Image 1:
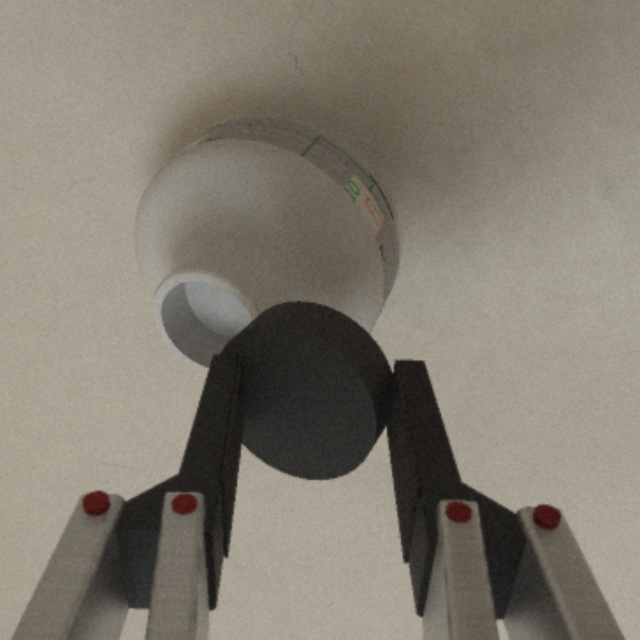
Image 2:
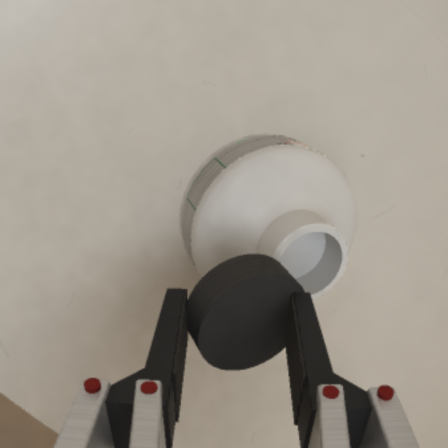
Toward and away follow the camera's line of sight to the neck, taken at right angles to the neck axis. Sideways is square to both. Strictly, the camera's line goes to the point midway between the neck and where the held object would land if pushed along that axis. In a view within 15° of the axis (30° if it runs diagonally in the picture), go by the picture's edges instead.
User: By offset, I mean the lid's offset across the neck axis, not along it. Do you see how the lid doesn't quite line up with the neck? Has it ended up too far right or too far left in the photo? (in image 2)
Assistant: It's ended up too far left.
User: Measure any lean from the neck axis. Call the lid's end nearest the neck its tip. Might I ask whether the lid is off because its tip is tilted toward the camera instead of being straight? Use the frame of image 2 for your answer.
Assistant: Yes
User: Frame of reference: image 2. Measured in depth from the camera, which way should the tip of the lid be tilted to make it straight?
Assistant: Away from the camera
